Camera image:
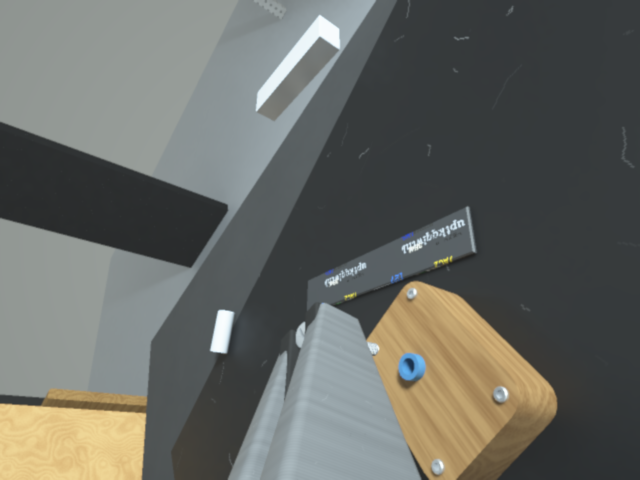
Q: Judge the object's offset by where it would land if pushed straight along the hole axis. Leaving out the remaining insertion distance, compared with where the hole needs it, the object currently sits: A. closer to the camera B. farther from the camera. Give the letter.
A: B
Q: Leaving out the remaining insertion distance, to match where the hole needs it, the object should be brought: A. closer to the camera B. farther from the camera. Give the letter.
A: A
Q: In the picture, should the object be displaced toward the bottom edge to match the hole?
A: Yes
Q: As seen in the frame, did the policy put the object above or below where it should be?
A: Above
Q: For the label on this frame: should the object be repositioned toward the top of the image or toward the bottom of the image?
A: Bottom
